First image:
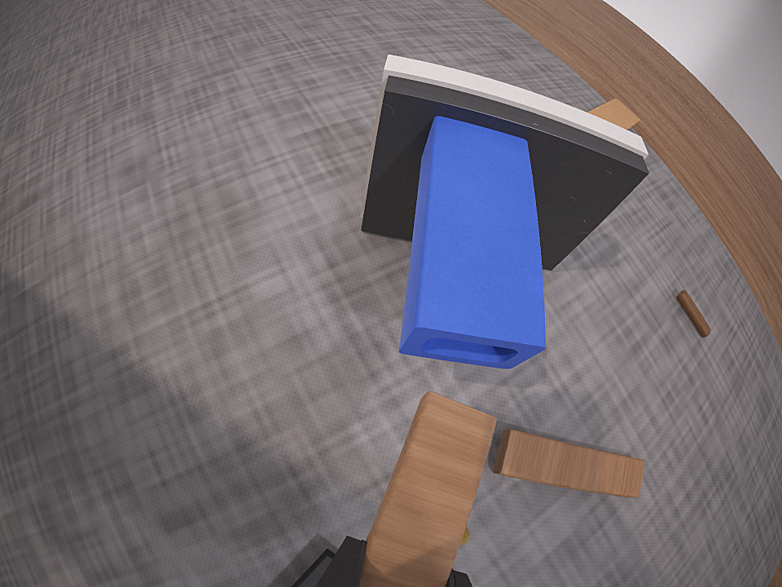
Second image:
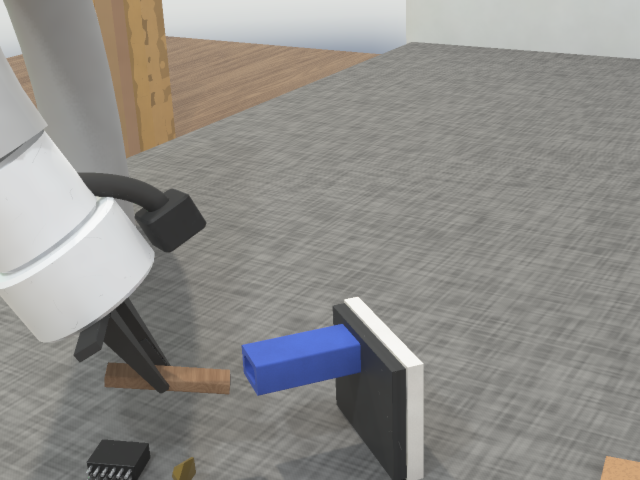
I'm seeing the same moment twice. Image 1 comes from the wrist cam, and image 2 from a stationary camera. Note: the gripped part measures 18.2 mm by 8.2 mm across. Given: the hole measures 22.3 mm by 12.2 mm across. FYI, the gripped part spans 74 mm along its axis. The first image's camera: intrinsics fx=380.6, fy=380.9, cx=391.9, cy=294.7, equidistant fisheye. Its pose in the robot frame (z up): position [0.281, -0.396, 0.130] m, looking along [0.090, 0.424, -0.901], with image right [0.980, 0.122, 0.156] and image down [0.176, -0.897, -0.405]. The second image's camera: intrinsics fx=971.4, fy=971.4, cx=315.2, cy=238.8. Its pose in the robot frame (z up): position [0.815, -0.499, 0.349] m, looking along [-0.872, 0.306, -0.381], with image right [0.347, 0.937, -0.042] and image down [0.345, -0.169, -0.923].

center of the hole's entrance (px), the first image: (469, 351)
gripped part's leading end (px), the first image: (458, 409)
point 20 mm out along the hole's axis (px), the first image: (463, 436)
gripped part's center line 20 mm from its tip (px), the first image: (432, 488)
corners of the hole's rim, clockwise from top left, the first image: (430, 336), (523, 350), (501, 363), (417, 351)
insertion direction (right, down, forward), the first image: [0.12, -0.90, 0.42]
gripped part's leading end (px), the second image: (229, 382)
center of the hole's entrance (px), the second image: (249, 370)
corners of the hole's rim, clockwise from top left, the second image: (243, 353), (254, 369), (255, 387), (245, 370)
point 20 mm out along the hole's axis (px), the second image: (218, 376)
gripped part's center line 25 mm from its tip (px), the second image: (188, 379)
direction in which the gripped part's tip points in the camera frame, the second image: [0.99, 0.08, 0.13]
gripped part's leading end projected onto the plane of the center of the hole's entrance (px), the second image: (250, 377)
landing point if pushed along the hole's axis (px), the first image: (462, 357)

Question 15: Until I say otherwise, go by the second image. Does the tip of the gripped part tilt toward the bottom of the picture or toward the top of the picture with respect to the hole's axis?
down

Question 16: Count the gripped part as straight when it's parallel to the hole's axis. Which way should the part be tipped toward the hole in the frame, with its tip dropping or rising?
rising

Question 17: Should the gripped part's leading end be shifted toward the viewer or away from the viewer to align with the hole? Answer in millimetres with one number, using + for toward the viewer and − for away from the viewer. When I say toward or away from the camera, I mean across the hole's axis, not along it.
2.7

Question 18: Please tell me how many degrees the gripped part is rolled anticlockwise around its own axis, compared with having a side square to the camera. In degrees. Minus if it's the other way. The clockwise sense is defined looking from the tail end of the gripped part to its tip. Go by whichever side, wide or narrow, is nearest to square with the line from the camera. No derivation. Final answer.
-30

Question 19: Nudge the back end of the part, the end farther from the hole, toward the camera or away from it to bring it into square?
Toward the camera

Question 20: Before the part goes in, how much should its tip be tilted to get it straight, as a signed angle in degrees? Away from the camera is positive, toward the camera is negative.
+8°

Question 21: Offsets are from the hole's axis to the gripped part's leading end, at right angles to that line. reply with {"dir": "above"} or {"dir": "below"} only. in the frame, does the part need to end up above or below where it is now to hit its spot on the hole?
{"dir": "above"}

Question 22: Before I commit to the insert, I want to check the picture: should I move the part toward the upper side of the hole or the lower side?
Move it toward the upper side in the picture.

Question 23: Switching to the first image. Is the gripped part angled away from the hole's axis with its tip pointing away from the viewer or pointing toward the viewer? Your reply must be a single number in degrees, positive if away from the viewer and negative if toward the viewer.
14

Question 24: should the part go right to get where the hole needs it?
yes

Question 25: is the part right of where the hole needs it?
no

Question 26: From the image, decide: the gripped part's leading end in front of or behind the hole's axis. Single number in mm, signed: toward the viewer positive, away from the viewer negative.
-5.0

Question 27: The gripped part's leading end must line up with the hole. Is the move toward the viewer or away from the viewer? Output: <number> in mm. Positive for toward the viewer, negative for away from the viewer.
5.0
